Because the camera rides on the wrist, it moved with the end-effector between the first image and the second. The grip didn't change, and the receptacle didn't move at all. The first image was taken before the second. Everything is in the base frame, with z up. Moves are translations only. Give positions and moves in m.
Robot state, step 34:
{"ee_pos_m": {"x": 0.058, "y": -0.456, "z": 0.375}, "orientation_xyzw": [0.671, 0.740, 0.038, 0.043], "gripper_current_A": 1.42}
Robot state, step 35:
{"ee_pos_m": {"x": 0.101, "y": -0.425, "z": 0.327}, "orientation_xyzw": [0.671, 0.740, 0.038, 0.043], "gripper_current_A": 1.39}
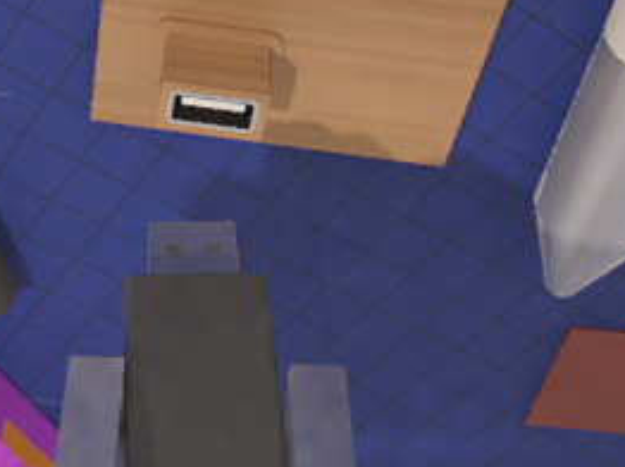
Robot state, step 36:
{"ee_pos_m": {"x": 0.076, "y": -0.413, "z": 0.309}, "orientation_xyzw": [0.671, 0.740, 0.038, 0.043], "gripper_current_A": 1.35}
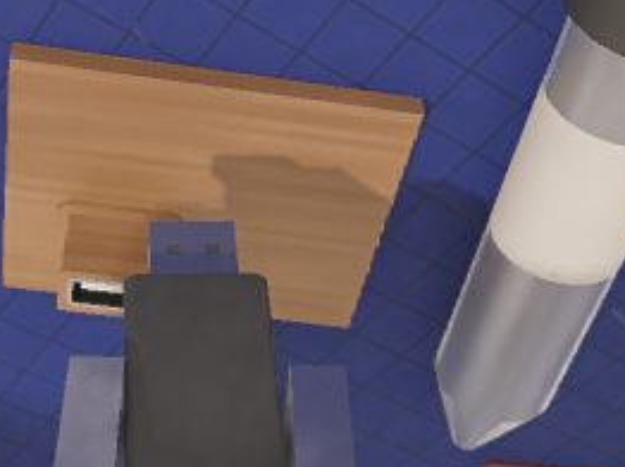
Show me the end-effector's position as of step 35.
{"x": 0.101, "y": -0.425, "z": 0.327}
